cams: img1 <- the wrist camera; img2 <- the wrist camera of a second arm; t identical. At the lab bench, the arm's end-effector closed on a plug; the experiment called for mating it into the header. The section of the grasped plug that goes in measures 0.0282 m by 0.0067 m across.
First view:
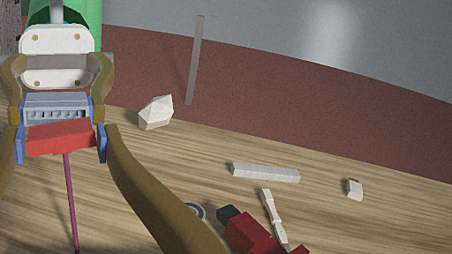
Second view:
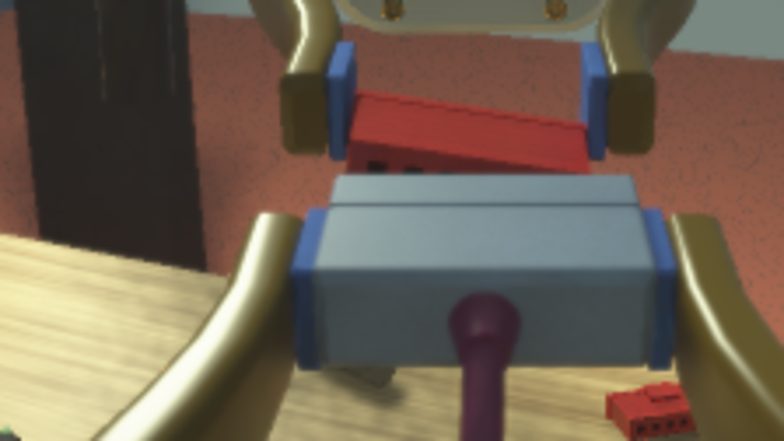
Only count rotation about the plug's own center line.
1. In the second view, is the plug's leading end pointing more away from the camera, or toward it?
Toward
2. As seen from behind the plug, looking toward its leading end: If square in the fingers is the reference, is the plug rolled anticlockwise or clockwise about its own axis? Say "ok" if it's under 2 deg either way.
Anticlockwise
